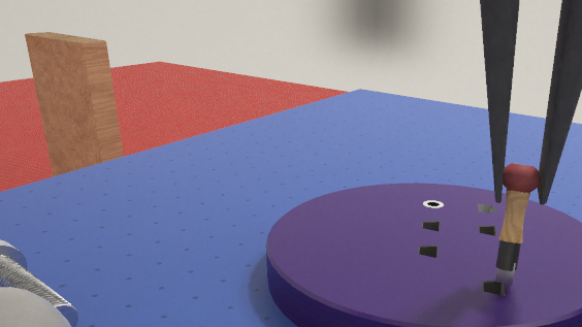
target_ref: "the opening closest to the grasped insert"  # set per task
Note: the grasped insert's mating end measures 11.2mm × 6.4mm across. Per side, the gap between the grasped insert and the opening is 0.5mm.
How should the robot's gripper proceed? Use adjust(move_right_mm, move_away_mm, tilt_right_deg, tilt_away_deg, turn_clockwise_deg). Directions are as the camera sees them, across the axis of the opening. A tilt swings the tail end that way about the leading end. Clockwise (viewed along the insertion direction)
adjust(-3.8, -0.8, -1, -15, -7)
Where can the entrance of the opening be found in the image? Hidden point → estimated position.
[493, 286]
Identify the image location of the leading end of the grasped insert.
[504, 281]
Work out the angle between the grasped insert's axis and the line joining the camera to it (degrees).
79°
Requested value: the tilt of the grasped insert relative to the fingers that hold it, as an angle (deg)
29°
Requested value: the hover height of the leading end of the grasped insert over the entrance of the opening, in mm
2.7 mm
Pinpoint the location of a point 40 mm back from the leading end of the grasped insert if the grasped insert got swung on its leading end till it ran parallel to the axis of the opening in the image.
[517, 180]
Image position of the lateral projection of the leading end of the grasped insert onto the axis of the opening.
[494, 280]
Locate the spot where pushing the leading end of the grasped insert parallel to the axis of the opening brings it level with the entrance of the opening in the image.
[503, 287]
